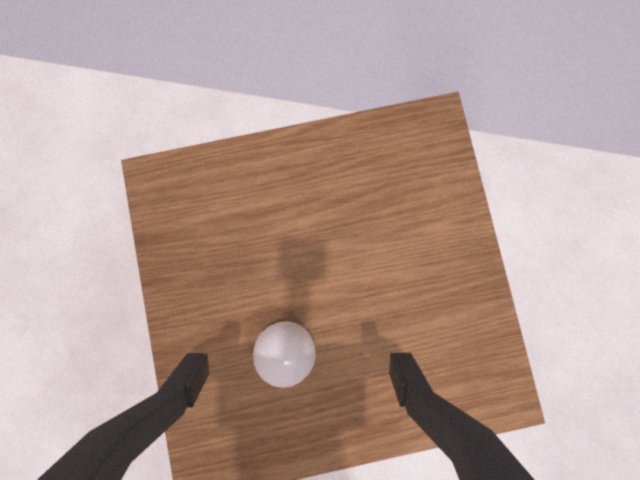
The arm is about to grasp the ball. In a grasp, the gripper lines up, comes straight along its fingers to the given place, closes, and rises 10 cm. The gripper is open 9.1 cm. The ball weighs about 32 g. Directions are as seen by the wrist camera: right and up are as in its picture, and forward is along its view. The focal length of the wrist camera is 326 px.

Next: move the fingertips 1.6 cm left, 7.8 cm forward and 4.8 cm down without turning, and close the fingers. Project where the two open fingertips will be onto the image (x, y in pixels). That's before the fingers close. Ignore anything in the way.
(223, 387) and (345, 387)

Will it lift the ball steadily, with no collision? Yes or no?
No
